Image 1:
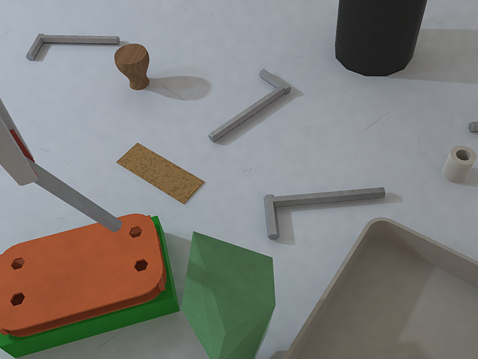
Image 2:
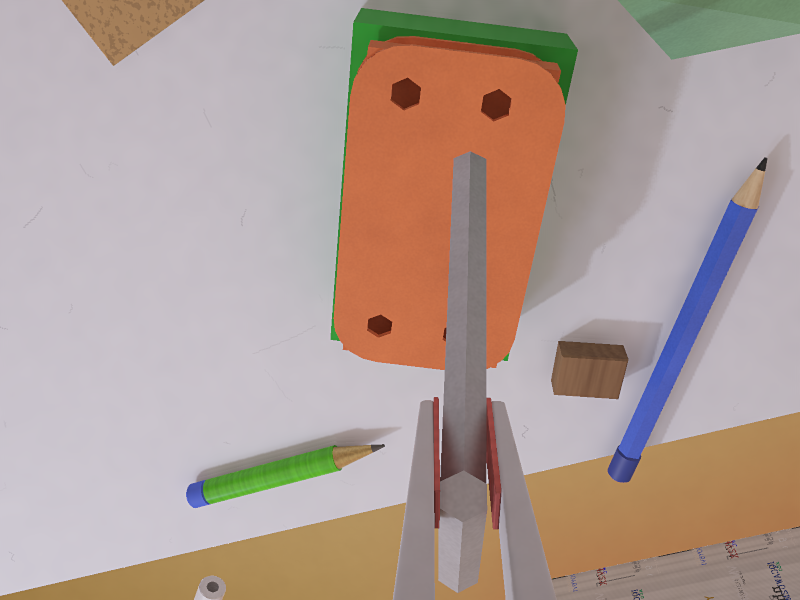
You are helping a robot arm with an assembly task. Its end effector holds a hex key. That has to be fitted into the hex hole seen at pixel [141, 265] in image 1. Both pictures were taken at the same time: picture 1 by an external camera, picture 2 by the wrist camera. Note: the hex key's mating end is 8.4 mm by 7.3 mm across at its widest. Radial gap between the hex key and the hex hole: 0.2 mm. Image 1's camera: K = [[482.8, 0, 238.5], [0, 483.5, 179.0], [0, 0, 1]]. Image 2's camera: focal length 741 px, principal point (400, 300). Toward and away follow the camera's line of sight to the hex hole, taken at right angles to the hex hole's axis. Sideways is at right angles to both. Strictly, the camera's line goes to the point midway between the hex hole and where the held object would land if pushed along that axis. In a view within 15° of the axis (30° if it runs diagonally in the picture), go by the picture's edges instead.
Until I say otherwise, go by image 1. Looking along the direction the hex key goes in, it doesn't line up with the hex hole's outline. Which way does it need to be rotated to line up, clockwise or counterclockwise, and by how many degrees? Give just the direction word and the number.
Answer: clockwise 7

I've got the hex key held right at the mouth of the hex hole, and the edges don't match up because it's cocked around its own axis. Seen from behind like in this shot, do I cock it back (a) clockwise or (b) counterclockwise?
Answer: a

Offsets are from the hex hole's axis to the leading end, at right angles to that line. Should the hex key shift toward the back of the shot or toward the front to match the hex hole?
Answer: Toward the front

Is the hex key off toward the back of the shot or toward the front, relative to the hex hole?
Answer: Toward the back

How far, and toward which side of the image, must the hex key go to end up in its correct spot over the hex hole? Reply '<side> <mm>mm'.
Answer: right 2mm

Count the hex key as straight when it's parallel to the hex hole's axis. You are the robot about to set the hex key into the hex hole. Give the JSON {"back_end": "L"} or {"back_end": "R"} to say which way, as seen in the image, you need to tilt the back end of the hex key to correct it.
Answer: {"back_end": "R"}

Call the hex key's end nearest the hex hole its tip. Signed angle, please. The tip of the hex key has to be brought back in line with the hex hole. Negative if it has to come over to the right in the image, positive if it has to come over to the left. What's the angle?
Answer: 20°
